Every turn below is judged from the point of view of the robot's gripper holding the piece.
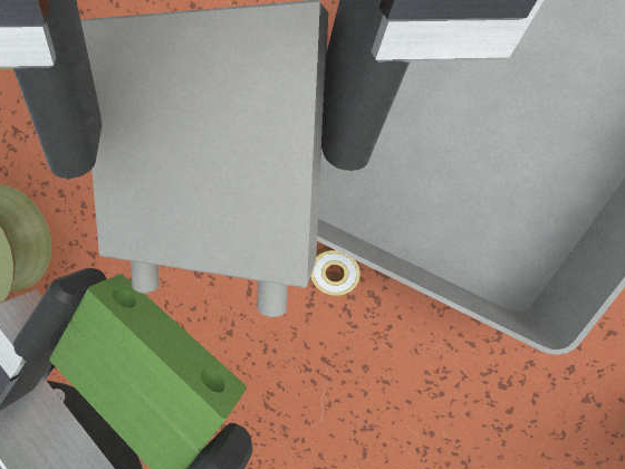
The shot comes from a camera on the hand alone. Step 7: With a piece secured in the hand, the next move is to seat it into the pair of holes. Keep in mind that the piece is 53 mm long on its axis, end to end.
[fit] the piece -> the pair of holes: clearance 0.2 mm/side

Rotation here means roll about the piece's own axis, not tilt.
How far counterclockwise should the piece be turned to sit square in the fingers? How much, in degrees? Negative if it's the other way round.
+24
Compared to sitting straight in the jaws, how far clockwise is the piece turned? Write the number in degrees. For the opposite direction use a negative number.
+24
